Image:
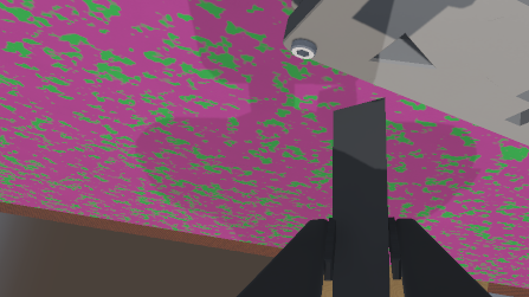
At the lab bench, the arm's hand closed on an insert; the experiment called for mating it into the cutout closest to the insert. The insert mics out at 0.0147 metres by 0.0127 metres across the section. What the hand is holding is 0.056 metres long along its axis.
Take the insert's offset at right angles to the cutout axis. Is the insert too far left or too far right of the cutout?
left
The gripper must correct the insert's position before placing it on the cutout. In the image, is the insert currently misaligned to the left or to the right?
To the left
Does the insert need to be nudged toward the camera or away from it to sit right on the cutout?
Away from it
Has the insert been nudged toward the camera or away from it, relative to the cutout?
Toward it
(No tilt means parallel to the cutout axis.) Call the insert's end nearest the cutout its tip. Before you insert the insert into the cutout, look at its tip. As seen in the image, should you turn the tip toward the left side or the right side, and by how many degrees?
The right side, 9 degrees
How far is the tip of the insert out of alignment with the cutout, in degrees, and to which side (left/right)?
9 degrees, left
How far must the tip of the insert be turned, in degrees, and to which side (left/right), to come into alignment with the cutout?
9 degrees, right
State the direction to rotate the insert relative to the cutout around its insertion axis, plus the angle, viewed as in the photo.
counterclockwise, 30°
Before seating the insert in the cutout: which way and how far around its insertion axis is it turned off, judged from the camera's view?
clockwise 30°
